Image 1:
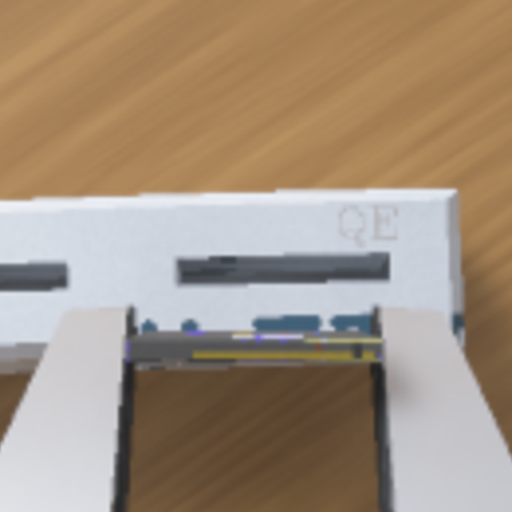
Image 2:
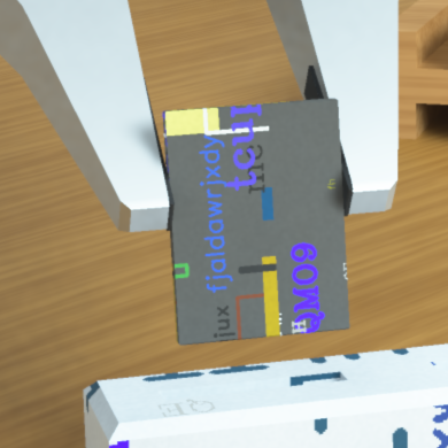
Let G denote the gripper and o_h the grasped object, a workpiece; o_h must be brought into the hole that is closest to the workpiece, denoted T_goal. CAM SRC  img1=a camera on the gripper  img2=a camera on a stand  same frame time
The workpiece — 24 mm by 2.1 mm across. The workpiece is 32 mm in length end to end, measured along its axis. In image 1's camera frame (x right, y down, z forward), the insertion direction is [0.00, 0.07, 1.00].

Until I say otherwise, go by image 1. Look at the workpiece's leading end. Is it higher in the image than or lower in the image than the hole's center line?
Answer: Lower

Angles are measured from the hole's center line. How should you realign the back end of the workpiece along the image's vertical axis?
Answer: Tilt it up

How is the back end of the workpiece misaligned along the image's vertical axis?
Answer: Tilted down

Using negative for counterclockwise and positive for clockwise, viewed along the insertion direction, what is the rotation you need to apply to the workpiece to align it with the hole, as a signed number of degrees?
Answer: -1.5°

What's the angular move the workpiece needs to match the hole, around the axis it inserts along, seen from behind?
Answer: 1.5 degrees counterclockwise
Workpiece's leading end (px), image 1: (252, 339)
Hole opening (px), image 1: (283, 269)
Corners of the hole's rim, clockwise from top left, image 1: (175, 257), (389, 252), (390, 281), (176, 286)
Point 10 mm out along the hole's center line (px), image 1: (285, 255)
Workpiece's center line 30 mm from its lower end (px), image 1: (254, 349)
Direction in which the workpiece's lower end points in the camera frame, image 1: [0.00, -0.07, 1.00]
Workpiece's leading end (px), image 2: (263, 336)
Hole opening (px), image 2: (253, 385)
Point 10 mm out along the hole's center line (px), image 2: (251, 314)
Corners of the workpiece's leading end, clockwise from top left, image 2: (176, 343), (345, 326), (349, 329), (179, 345)
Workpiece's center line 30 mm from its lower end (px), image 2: (251, 119)
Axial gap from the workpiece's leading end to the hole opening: 4 mm
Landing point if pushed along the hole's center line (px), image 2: (264, 361)
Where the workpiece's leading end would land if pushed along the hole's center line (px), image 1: (252, 343)
